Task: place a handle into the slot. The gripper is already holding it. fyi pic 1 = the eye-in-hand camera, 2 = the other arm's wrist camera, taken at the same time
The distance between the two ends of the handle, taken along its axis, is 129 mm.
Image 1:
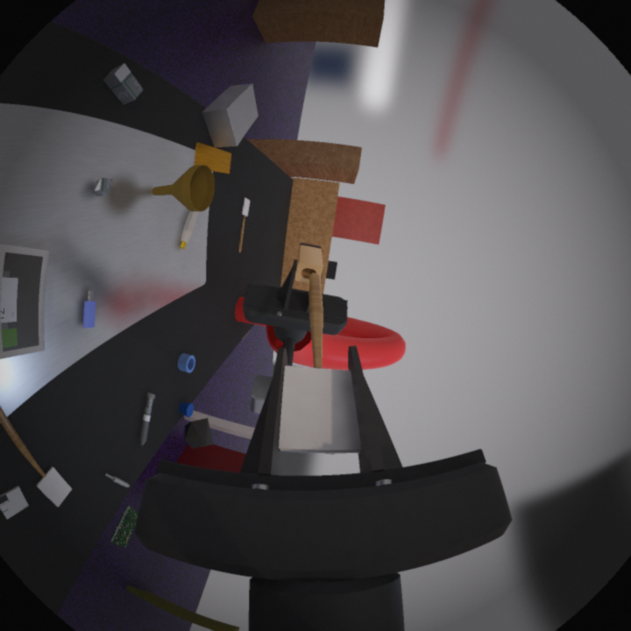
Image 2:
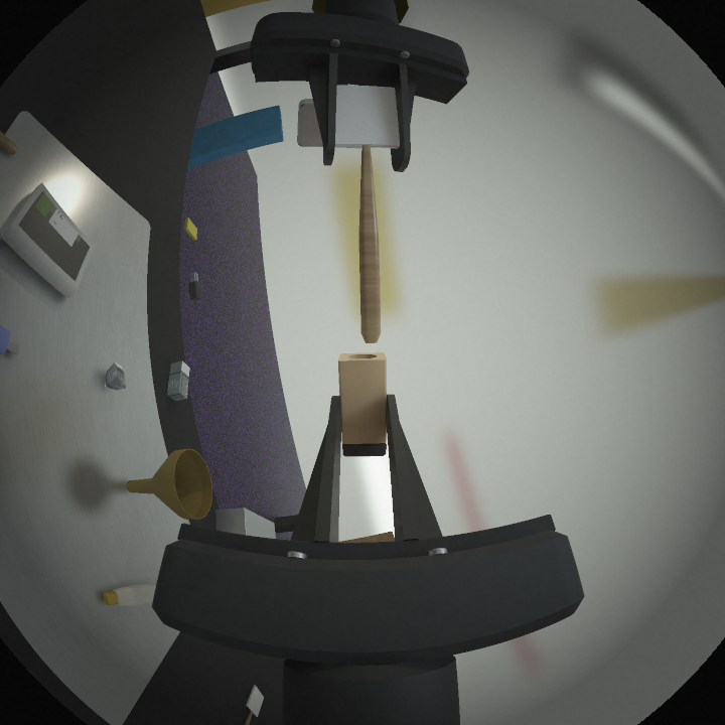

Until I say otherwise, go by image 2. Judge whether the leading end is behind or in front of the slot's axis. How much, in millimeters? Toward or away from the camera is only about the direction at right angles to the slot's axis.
behind, 2.7 mm
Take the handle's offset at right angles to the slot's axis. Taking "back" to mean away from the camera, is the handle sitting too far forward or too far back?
too far back
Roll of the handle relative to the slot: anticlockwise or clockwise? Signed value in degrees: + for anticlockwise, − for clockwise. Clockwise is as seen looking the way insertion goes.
4
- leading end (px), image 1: [314, 274]
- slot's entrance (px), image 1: [308, 273]
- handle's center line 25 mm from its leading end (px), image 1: [315, 293]
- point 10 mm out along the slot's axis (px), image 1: [308, 280]
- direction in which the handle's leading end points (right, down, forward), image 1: [-0.02, -0.61, 0.79]
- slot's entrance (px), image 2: [362, 356]
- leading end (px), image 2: [371, 342]
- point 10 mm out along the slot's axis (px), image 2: [361, 332]
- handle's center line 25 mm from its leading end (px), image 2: [370, 282]
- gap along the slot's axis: 5.2 mm
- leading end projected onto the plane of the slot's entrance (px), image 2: [371, 355]
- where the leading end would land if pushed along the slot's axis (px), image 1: [314, 271]
